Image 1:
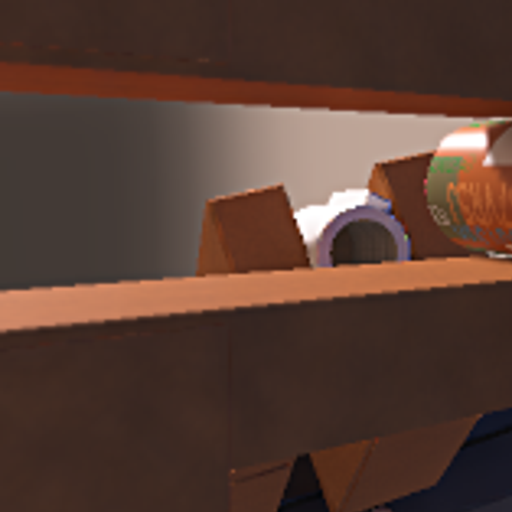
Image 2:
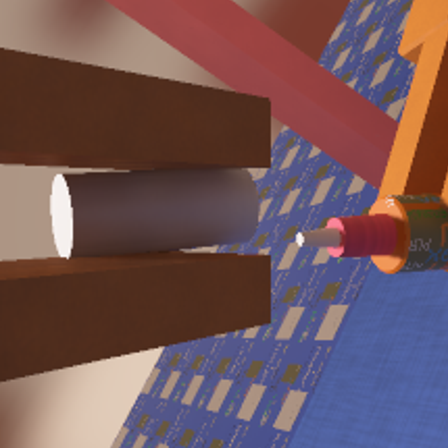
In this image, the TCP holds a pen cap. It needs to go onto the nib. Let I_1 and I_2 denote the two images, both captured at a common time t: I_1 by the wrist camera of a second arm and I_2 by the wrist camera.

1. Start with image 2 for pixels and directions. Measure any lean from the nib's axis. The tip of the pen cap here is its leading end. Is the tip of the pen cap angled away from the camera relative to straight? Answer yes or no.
yes
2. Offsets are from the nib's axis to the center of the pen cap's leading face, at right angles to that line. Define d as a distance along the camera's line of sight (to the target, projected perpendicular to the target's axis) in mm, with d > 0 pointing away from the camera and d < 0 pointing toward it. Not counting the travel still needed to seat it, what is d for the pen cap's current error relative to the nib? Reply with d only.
-8.0
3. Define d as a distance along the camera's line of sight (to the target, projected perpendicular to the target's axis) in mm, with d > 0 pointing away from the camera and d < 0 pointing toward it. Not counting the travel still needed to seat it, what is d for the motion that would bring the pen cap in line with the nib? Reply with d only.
8.0
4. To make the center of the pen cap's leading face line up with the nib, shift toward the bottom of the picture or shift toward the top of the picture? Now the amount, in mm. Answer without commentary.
6.3 mm down
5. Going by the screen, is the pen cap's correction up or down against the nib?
The correction is down on the screen.
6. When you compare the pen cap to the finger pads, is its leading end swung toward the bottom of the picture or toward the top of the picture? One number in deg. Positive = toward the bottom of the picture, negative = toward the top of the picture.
-3
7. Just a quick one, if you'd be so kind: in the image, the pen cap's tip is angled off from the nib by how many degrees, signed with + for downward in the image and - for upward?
-2°
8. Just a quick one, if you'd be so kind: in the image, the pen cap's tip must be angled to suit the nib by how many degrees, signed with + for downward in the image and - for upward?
+2°
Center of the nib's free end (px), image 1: (434, 185)
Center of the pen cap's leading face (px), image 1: (364, 252)
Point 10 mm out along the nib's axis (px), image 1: (409, 185)
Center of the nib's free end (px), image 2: (299, 239)
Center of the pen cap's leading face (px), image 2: (243, 204)
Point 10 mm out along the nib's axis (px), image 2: (248, 242)
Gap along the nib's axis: 14.1 mm
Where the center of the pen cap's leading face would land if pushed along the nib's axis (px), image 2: (320, 201)
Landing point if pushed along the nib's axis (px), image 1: (397, 258)
